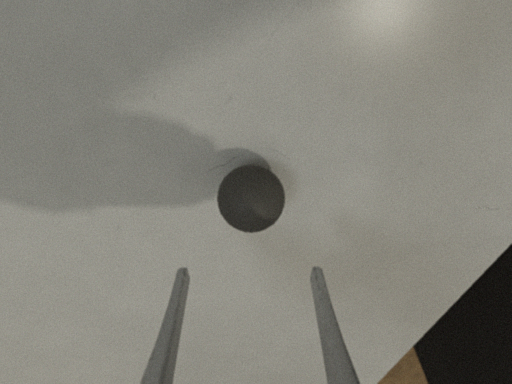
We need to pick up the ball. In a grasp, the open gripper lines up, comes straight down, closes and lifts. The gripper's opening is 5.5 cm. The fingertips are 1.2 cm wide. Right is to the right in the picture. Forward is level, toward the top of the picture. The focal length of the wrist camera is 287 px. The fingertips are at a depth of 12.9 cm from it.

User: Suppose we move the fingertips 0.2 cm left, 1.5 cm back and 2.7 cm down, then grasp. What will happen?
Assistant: The fingers miss it, and close on air.

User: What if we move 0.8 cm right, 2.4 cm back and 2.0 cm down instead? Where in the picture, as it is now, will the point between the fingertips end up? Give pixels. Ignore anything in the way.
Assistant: (265, 265)

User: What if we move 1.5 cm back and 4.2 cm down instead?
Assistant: (250, 225)
